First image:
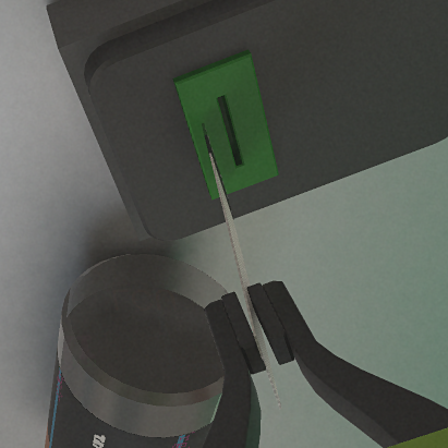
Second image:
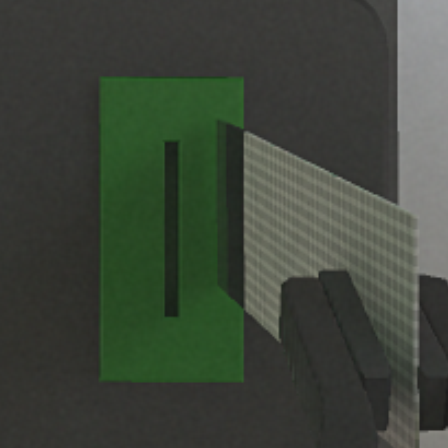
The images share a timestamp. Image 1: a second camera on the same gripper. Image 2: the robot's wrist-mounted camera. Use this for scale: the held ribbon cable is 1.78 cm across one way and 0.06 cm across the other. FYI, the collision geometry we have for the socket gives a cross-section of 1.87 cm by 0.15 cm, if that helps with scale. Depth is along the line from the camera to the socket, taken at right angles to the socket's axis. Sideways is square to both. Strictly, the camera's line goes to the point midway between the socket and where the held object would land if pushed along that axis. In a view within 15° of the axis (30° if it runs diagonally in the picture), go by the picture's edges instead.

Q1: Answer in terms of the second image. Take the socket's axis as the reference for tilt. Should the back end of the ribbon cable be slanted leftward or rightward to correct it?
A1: It should be slanted leftward.

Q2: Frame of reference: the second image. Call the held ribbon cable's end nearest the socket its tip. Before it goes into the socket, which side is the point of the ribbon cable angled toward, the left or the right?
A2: It's angled toward the left.

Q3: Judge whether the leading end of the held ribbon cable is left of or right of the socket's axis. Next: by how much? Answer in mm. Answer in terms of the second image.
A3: 5 mm right

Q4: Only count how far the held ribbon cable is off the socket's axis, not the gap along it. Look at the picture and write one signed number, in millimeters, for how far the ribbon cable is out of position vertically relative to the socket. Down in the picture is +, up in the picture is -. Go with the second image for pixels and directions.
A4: -3 mm

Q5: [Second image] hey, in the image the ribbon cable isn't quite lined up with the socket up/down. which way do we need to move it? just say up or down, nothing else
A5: down

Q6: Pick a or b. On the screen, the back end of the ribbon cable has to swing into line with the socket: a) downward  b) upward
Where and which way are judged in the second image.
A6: b

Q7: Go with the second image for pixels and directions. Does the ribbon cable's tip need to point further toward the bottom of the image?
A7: Yes
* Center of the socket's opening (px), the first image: [230, 132]
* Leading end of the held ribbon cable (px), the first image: [213, 157]
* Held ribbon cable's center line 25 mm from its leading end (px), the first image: [235, 241]
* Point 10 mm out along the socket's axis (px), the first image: [248, 162]
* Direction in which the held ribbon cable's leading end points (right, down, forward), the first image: [-0.01, -0.57, 0.82]
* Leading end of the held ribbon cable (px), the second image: [219, 201]
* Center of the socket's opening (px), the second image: [171, 229]
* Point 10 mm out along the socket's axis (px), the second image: [179, 244]
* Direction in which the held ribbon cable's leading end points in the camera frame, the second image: [-0.14, -0.02, 0.99]
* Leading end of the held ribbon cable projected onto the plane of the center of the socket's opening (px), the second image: [217, 200]
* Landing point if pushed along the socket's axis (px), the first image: [211, 152]
